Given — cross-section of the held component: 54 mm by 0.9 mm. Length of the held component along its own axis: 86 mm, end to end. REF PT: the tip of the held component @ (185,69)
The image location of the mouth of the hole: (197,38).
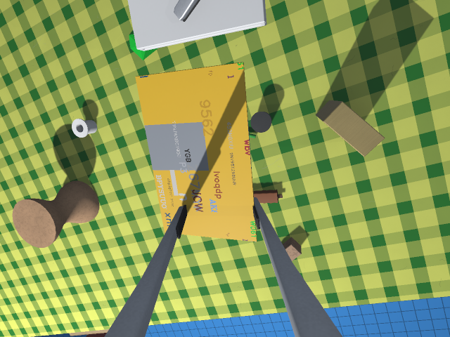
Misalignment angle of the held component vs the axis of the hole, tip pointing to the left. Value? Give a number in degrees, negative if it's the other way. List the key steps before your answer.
Tip at (185,69)
50 mm back along its center line: (199,174)
If it were straight, that would be at (201,175)
The difference has a component of 1.4 px to the left
At about 2.01 px/mm, that's 1.4 / 2.01 = 0.7 mm
Its back end leans asin(0.7 / 50) = 1° that way, so its tip points to the right
Answer: -1

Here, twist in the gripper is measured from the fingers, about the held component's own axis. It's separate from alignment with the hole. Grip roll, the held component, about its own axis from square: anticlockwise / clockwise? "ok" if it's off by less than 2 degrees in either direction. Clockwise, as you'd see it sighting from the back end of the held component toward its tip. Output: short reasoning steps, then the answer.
Across its tip, its midline runs from (138,75) to (240,62)
Square in the fingers, that would run from (128,75) to (242,63)
So it's rolled about 20° anticlockwise
Answer: Anticlockwise

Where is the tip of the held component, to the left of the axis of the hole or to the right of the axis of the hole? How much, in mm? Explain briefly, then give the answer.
Tip at (185,69), hole at (197,38)
Gap along the axis ≈ 11.7 mm
Pushed straight in, it lands at (181,41)
Its miss has a component of 16.8 px to the left
Scale that way ≈ 2.31 px/mm
Offset = 16.8 / 2.31 = 7.3 mm
Answer: 7.3 mm left

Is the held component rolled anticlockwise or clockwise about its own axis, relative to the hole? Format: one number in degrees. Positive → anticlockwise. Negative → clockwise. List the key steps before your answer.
Across its tip, its midline runs from (138,75) to (240,62)
Matched to the hole, that would run from (137,75) to (240,62)
So it's rolled about 2° anticlockwise
Answer: 2

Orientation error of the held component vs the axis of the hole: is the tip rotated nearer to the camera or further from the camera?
Nearer

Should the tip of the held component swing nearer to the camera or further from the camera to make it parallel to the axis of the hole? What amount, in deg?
3 degrees further

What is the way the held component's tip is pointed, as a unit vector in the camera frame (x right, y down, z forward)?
[-0.10, -0.95, -0.29]

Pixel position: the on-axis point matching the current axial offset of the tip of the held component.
(201,66)

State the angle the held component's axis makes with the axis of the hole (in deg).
3
